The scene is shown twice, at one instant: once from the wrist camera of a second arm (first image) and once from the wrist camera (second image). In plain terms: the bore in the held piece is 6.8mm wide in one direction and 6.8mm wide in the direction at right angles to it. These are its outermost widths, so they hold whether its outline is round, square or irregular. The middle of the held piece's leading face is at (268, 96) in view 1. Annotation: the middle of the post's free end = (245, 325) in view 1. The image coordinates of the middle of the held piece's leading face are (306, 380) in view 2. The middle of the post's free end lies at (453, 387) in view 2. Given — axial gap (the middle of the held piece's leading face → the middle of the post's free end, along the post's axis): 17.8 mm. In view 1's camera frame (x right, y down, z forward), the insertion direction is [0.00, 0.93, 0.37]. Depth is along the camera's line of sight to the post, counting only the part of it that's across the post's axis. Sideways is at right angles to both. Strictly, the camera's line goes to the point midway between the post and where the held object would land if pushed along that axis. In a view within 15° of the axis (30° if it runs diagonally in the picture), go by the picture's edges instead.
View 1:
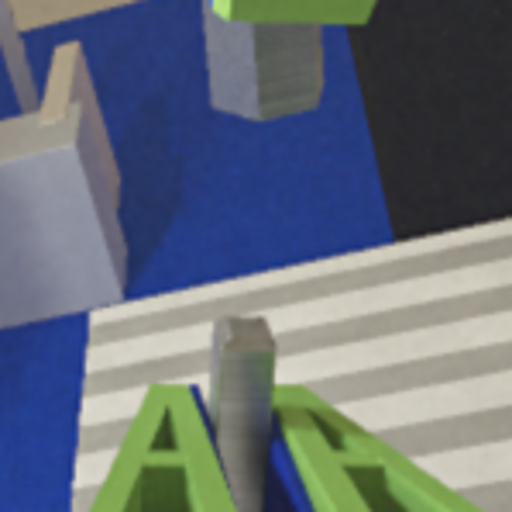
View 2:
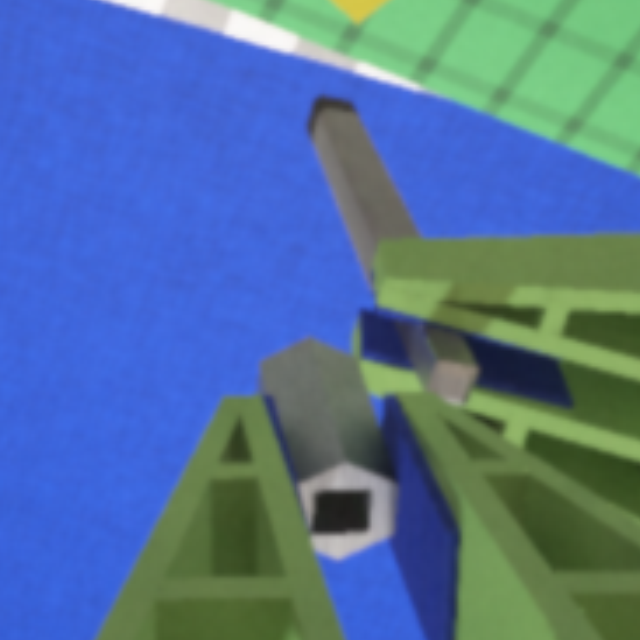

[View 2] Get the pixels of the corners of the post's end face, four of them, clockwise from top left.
(441, 368), (476, 375), (466, 406), (431, 400)
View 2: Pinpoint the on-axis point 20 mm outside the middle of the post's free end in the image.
(488, 462)
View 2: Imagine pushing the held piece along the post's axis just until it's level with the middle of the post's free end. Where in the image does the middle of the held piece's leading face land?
(290, 320)
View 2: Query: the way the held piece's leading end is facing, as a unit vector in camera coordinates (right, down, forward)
[-0.03, -0.48, 0.88]
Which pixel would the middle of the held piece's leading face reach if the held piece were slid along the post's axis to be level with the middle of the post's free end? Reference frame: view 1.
(259, 227)
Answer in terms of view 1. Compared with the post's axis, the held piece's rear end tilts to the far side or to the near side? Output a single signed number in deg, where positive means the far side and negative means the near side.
-6
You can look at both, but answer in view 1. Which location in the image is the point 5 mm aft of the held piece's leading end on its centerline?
(265, 58)
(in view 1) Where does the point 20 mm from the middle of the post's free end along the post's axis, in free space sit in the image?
(256, 156)
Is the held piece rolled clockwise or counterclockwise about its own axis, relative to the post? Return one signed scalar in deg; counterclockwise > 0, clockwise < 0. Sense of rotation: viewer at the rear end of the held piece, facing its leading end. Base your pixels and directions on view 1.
+12
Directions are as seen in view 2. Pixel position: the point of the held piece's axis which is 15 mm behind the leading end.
(327, 458)
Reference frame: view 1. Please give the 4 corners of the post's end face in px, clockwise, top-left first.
(218, 313), (264, 313), (272, 337), (224, 337)
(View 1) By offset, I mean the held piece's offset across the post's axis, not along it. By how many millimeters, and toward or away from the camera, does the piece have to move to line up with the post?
26 mm toward the camera.
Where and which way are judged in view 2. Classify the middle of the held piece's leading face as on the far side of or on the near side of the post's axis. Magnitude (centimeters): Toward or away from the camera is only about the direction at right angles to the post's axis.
1.8 cm to the near side
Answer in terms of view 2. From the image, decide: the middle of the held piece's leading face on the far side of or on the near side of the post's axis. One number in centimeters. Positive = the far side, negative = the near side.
-1.8
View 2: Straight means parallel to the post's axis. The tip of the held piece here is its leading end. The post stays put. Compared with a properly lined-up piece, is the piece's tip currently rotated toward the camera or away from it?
The tip is rotated 10° toward the camera.
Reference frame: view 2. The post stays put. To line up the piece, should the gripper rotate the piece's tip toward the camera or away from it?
Rotate the tip 10° away from the camera.
